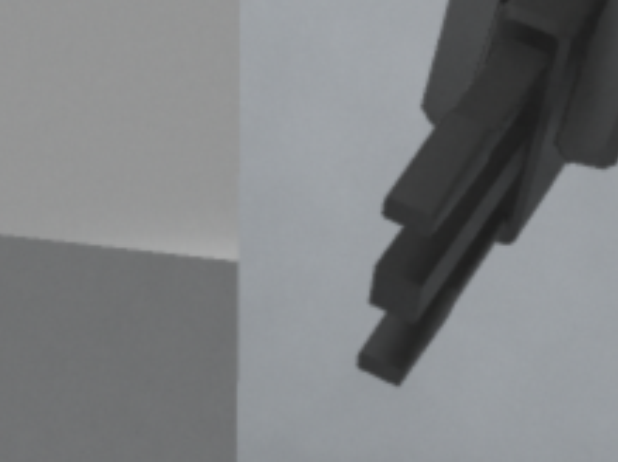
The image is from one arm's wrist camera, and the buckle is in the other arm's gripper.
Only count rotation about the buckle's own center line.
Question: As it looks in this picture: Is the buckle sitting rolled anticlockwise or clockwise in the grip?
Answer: clockwise
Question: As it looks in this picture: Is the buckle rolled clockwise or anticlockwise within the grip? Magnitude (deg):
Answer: clockwise, 13°
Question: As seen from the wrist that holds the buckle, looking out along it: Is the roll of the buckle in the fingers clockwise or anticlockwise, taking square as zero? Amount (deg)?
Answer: anticlockwise, 13°
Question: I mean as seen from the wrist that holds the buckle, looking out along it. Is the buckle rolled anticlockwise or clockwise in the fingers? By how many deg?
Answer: anticlockwise, 13°
